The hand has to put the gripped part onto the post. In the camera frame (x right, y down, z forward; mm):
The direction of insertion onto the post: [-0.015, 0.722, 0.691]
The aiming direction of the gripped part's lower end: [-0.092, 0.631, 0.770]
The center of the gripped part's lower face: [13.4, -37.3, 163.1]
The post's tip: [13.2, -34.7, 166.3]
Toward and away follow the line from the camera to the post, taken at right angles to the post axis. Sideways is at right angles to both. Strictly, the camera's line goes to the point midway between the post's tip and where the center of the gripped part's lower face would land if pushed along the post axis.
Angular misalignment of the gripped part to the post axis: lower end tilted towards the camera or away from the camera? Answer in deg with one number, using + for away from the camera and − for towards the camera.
+6

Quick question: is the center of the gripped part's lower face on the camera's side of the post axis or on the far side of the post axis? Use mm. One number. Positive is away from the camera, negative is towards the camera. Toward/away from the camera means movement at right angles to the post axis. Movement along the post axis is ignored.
-1

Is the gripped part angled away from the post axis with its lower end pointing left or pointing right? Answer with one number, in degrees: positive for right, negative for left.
-5
